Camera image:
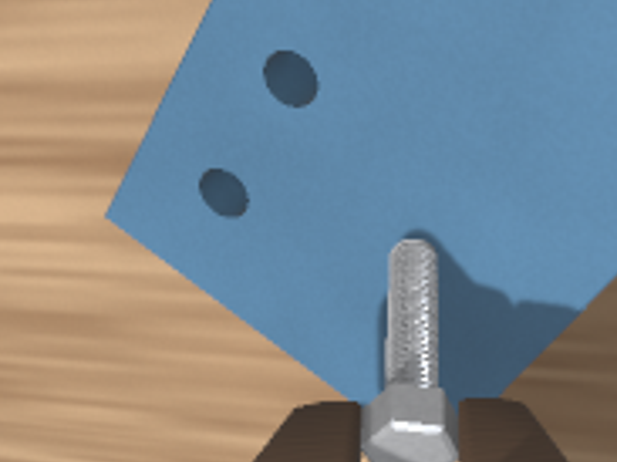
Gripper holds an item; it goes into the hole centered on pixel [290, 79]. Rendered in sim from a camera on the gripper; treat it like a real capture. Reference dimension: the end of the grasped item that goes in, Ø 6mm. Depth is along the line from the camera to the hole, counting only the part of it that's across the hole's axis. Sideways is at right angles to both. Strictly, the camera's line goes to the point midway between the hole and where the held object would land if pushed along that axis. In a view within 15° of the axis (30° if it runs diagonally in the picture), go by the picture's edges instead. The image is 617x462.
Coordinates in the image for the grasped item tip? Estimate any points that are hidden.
[413, 256]

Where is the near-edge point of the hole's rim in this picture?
[306, 59]

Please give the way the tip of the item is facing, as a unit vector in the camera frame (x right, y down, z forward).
[-0.02, -0.73, 0.69]

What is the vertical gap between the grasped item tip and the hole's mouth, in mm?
3

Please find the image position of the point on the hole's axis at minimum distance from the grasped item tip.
[280, 88]

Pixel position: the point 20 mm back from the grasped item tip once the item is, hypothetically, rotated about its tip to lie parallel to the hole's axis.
[348, 345]

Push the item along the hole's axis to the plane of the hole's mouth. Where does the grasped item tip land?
[421, 245]

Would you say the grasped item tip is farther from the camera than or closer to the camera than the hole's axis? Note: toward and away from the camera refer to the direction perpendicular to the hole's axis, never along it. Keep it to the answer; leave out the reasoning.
Farther

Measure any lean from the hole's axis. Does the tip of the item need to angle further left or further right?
Further right

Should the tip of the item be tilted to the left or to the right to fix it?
The tip should be tilted to the right.

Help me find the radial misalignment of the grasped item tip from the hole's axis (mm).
26
